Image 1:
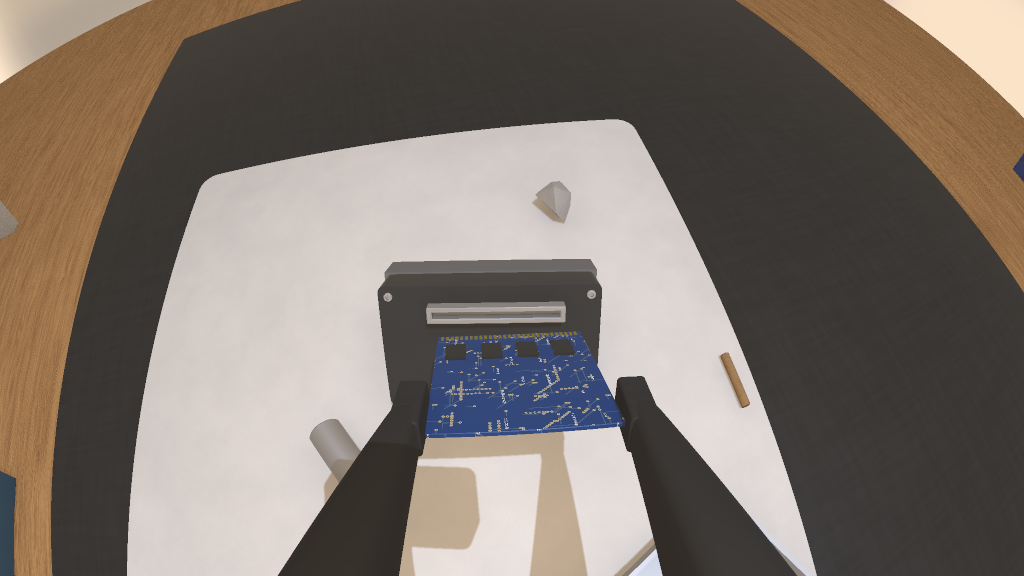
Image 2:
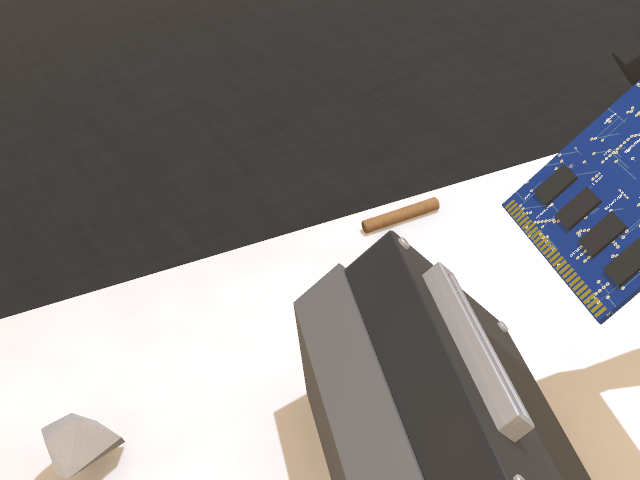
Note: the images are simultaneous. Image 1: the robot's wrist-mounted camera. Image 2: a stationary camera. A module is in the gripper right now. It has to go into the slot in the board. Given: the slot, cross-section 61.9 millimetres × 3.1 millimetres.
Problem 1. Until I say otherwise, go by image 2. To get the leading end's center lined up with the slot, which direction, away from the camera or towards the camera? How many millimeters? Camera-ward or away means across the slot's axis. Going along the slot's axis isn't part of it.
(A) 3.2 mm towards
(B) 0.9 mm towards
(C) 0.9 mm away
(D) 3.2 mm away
A

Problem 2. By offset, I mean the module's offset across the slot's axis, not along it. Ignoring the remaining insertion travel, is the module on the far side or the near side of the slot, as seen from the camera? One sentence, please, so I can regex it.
It is on the far side.

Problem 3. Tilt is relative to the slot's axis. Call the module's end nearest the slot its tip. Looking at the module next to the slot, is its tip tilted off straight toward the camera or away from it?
Its tip is tilted off toward the camera.

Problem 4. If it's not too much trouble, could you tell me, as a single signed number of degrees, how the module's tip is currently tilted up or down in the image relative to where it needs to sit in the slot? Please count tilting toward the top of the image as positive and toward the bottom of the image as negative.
-3°

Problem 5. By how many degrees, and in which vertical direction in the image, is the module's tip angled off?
3° down
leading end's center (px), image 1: [509, 335]
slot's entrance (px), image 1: [495, 315]
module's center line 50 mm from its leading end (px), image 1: [520, 397]
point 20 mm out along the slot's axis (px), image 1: [495, 332]
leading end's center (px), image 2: [546, 259]
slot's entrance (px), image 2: [483, 336]
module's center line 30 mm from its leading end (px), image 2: [629, 187]
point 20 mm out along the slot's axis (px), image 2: [537, 293]
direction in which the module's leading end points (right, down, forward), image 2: [-0.71, 0.67, 0.21]
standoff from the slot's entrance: 27.6 mm
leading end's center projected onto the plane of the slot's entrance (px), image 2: [471, 319]
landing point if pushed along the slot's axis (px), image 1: [509, 312]
